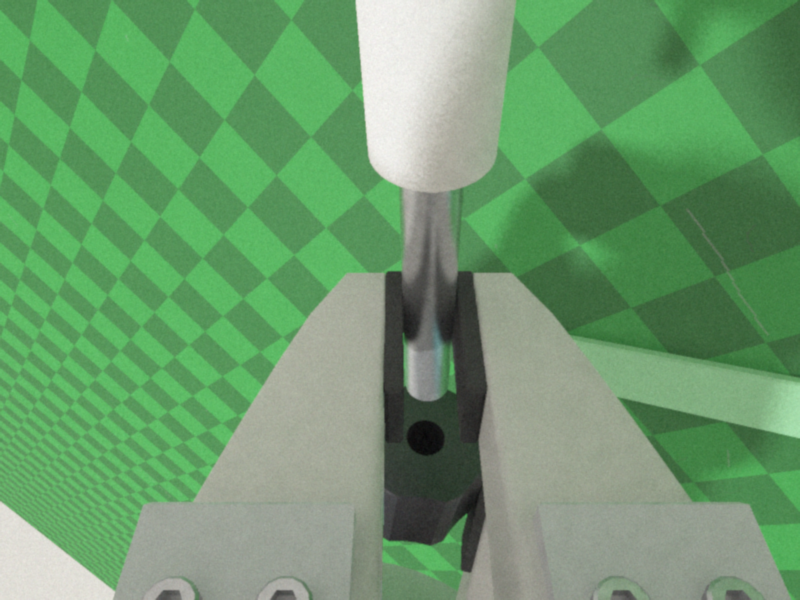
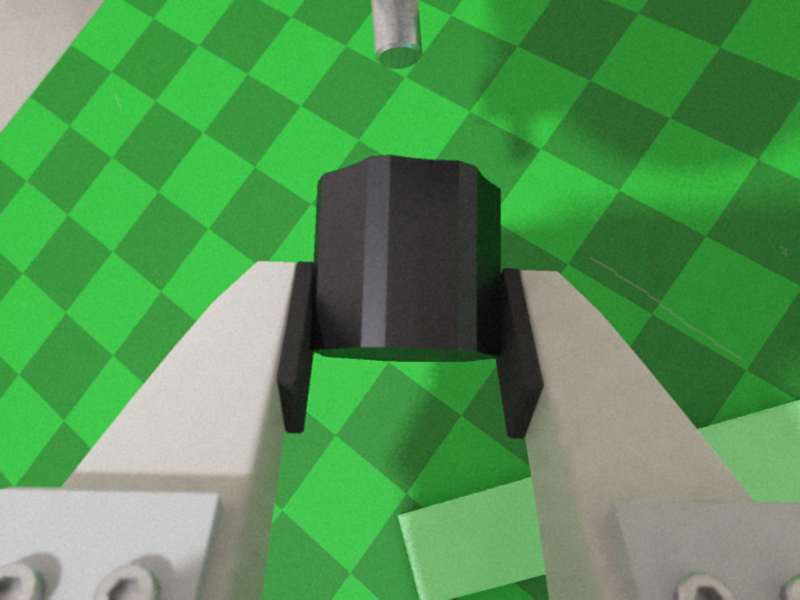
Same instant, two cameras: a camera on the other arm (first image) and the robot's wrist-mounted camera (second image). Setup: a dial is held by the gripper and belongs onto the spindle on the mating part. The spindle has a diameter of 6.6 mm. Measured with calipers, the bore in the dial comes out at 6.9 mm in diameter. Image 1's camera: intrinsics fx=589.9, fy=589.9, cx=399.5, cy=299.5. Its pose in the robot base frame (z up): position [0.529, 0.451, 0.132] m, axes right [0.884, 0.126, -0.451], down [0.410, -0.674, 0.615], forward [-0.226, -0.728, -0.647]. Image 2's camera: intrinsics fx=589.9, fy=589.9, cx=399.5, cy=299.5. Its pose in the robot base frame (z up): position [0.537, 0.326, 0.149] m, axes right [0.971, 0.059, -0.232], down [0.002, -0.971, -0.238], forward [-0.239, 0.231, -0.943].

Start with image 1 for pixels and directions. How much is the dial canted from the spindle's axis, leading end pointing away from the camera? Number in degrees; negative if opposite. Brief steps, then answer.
Leading end at [425, 437]
20 mm back along its center line: [414, 482]
If it were straight, that would be at [424, 480]
The difference has a component of 2.2 px closer to the camera
At about 4.76 px/mm, that's 2.2 / 4.76 = 0.5 mm
Its back end leans asin(0.5 / 20) = 1° that way, so its leading end points farther from the camera
=> +1

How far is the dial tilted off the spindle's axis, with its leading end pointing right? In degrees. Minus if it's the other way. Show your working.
Leading end at [425, 437]
20 mm back along its center line: [414, 482]
If it were straight, that would be at [424, 480]
The difference has a component of 9.9 px left
At about 4.9 px/mm, that's 9.9 / 4.9 = 2.0 mm
Its back end leans asin(2.0 / 20) = 6° that way, so its leading end points right
=> +6

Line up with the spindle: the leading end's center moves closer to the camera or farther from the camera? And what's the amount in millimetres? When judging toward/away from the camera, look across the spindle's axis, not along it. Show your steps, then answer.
Image 1: leading end at [425, 437], spindle at [427, 383]
Image 2: leading end at [408, 190], spindle at [399, 58]
Let g be the gap along the axis, d the offset away from image 1's camera, and s the offset to the right in image 1
s ≈ 0.0 mm
In image 1 it looks 9.6 mm out along the axis: 0.51 g - 0.86 d = 9.6
In image 2 it looks 16.5 mm out along the axis: 0.87 g + 0.48 d + 0.11 s = 16.5
Solving: g = 18.9 mm, d = 0.1 mm
=> 0.1 mm closer
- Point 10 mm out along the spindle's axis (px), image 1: [426, 414]
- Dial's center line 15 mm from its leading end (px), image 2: [405, 300]
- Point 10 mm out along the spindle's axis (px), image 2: [404, 127]
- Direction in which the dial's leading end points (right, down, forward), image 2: [0.03, -0.99, 0.17]
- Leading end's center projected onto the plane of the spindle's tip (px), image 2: [398, 58]
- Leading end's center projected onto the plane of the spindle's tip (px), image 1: [426, 382]
